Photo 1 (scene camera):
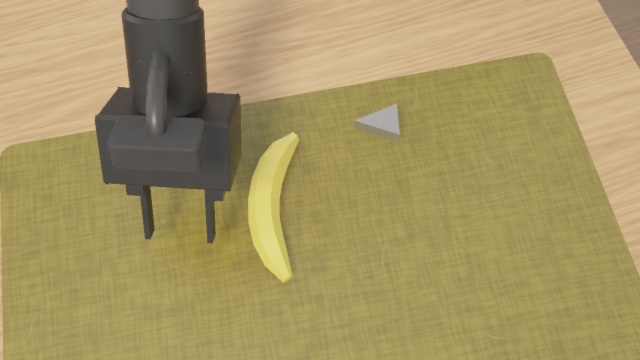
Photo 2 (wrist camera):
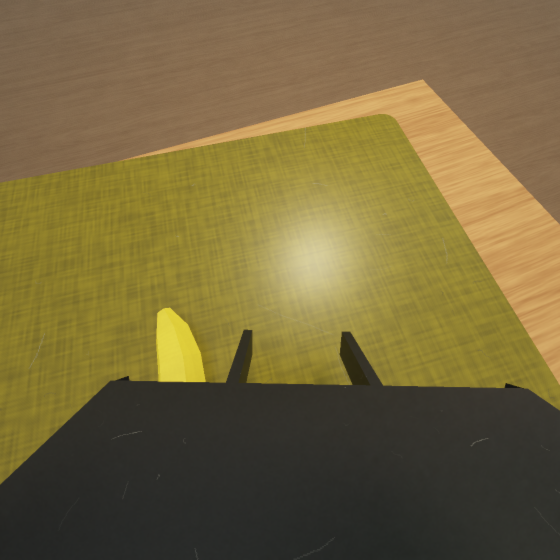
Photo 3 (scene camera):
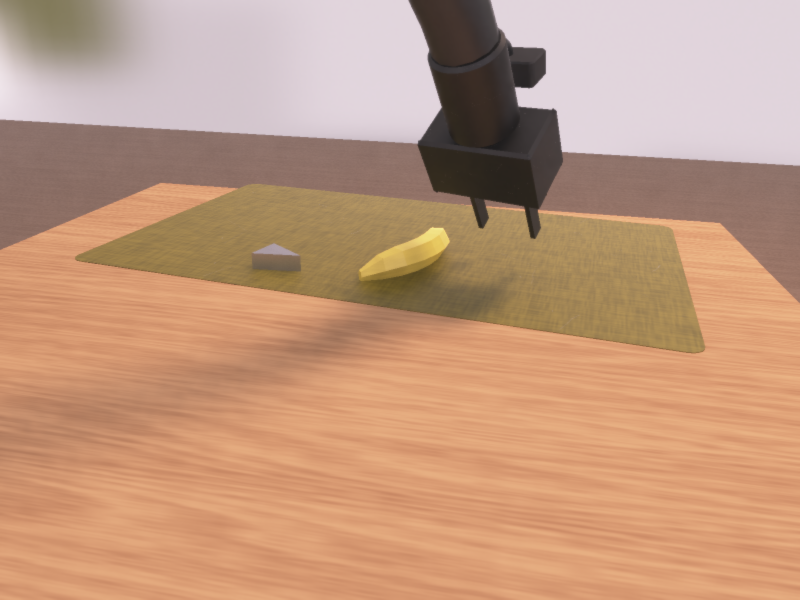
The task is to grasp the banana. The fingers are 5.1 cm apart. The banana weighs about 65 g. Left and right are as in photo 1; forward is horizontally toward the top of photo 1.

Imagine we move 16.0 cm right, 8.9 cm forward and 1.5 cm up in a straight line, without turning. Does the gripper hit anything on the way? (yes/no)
no
